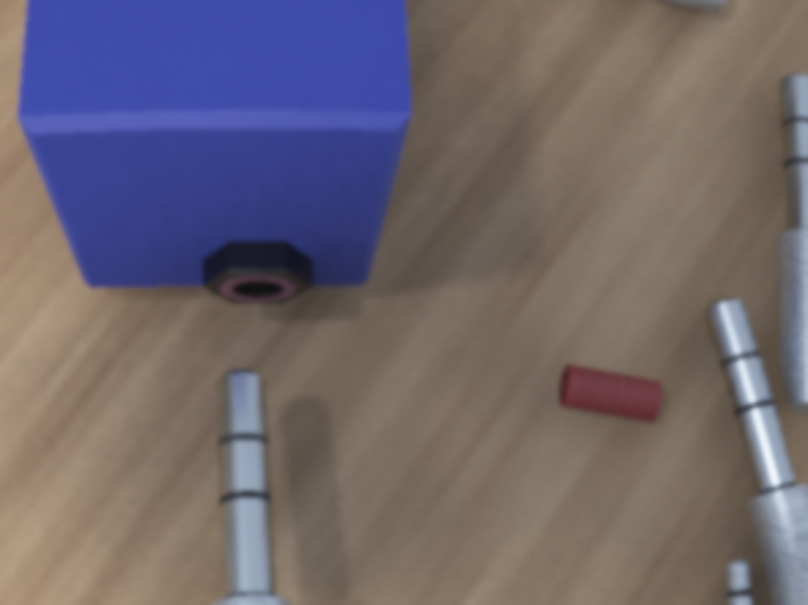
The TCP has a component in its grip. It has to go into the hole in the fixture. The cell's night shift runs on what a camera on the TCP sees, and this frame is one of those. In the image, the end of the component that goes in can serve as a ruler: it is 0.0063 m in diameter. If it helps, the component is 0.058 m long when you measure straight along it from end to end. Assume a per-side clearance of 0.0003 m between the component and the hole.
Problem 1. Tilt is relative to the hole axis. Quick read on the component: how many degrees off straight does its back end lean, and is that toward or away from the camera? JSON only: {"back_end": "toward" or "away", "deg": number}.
{"back_end": "toward", "deg": 7.5}

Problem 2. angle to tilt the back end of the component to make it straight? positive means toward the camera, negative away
-7.5°

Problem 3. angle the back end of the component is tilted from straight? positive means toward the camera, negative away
+7.5°

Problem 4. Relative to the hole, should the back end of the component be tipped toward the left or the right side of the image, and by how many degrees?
Toward the left side, 2.5 degrees

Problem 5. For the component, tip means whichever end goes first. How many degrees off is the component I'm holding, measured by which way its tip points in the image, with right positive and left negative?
-2.5°

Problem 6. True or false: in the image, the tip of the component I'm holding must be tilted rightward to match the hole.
True

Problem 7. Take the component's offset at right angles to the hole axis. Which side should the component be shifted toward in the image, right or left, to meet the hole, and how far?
Right, 2 mm

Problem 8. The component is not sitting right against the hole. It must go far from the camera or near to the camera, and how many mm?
Far from the camera, by 2 mm.

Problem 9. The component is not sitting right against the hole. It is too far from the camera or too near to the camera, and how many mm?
Too near to the camera, by 2 mm.
